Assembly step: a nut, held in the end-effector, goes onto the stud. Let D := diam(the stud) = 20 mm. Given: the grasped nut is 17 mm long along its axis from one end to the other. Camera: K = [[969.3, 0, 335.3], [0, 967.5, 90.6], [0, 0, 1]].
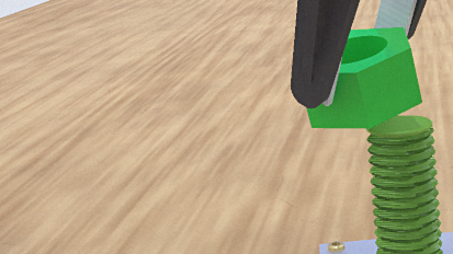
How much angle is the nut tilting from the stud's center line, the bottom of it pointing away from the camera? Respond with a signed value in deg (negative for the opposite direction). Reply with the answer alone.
+9.8

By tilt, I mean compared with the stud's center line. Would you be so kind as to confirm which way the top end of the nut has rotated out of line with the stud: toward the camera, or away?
Toward

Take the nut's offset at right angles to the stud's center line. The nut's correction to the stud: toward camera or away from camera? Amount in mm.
Toward camera, 2.0 mm.

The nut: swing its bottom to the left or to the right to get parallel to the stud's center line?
left

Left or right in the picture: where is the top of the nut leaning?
Left

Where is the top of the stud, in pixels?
(399, 123)

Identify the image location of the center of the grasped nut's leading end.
(364, 103)

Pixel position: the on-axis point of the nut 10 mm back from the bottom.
(357, 72)

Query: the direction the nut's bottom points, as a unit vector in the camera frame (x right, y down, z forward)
[0.22, 0.90, 0.37]

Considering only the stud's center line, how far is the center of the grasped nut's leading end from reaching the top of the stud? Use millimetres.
6.2 mm

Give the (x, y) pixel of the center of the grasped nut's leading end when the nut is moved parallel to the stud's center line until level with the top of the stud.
(366, 124)

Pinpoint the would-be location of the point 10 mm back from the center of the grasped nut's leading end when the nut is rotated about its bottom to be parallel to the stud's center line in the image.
(361, 69)
